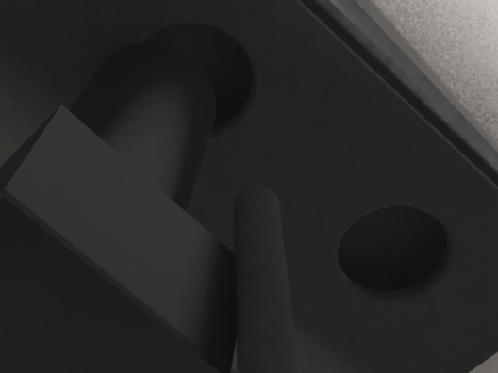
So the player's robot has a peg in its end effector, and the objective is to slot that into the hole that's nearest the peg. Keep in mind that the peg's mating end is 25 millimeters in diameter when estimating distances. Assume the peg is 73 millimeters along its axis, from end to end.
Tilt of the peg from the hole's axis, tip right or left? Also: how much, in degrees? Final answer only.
7.6 degrees right

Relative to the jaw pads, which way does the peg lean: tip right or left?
right

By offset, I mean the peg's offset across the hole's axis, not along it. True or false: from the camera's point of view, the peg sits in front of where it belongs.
False

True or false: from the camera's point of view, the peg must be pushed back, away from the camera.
False

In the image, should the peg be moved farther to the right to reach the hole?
Yes

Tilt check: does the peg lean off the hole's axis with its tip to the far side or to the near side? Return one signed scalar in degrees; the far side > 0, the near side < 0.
-1.3

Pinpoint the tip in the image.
[152, 103]

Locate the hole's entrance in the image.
[191, 82]

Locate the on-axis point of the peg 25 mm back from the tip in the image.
[122, 167]

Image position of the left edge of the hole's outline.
[129, 75]

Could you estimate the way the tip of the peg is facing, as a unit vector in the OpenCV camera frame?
[0.13, -0.47, 0.87]

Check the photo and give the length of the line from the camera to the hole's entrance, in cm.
17.8 cm

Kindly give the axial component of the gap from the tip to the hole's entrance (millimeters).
9.6

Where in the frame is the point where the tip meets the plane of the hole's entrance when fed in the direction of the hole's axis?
[155, 83]

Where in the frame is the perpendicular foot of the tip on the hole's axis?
[189, 103]

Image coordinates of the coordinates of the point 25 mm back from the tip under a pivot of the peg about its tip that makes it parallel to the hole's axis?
[142, 167]
